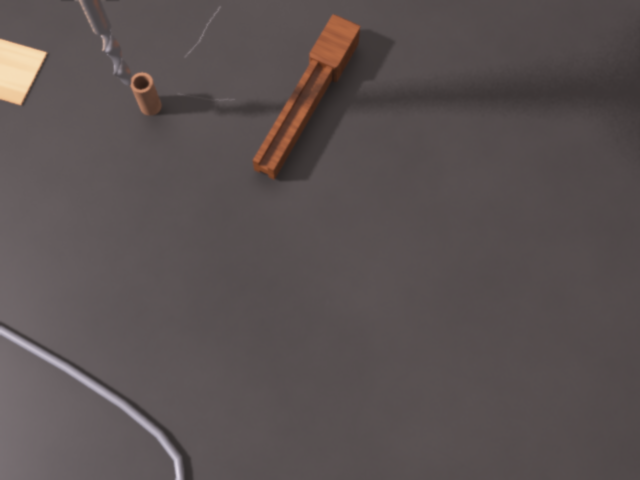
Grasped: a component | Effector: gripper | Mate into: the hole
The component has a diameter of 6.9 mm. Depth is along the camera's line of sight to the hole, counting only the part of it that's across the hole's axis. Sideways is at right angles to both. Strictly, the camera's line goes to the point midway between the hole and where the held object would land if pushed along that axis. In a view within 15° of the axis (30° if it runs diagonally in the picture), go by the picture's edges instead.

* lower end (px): (125, 79)
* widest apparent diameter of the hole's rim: 17 px
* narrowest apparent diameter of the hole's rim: 14 px
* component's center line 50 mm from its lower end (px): (93, 8)
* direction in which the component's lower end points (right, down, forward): [-0.01, 0.31, 0.95]
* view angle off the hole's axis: 33°
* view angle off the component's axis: 33°
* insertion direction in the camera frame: [-0.01, 0.32, 0.95]
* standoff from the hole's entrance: 9.2 mm
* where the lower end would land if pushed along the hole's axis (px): (130, 91)
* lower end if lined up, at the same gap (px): (136, 71)
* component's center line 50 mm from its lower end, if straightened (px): (93, 6)
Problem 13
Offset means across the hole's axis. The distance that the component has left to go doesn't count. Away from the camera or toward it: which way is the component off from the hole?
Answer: toward
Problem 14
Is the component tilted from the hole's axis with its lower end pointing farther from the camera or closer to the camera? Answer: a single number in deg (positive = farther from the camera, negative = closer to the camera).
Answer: 1
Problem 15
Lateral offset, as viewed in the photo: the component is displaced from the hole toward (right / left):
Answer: Left
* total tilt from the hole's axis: 1°
